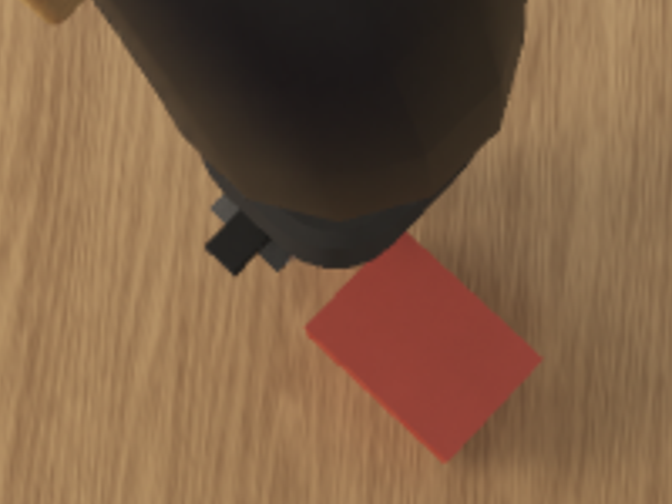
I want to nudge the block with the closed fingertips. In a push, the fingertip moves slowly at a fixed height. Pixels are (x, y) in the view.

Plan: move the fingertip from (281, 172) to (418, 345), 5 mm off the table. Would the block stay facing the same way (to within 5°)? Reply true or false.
true
